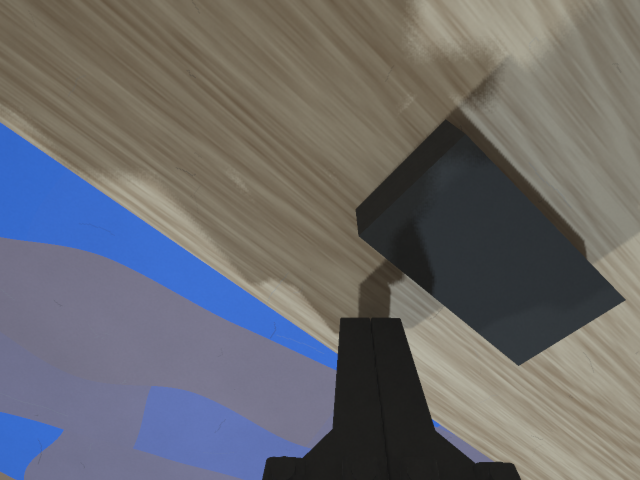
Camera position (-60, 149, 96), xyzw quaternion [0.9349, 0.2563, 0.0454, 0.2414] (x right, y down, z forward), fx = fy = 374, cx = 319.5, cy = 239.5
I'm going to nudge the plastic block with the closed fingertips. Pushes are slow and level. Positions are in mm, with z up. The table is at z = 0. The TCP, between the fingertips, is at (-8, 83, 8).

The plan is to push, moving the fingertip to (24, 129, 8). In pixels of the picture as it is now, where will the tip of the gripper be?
(559, 281)

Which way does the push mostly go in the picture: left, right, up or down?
right

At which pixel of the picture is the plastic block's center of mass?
(485, 252)

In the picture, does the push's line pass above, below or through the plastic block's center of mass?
Below it

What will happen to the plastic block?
It slides, and turns counterclockwise by about 45° (seen from above).
